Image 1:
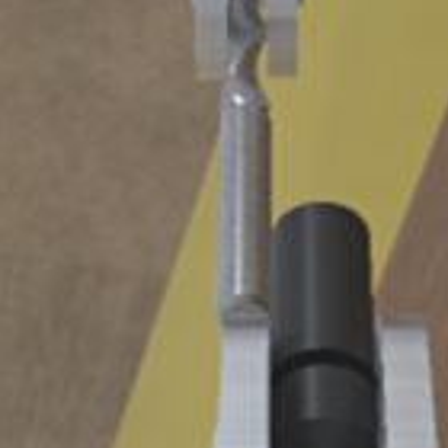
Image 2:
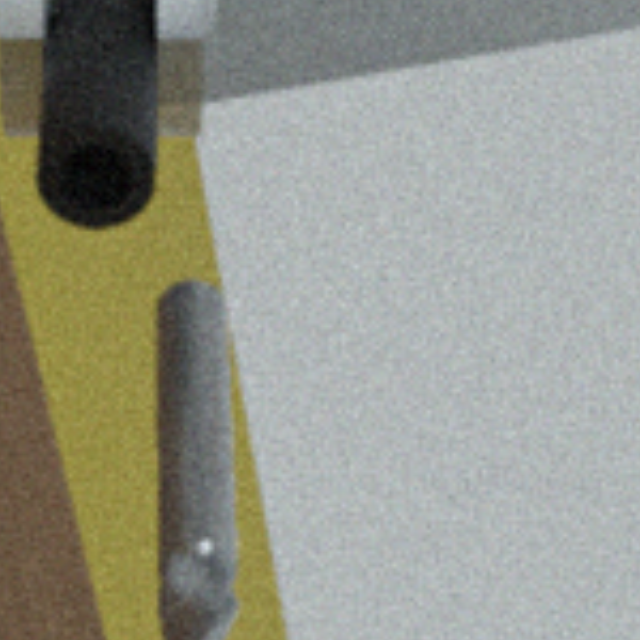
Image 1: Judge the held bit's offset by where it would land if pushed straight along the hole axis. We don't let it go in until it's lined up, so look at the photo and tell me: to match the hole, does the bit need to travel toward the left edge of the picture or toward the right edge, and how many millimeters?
Toward the right edge, 6 mm
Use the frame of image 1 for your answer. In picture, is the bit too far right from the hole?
No
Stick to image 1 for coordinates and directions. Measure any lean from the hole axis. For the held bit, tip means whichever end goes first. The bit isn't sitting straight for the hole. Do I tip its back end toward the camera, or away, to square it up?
Toward
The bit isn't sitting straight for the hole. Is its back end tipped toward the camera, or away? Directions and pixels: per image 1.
Away
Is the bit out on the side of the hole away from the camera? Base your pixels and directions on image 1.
Yes
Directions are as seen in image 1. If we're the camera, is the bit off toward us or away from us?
away from us
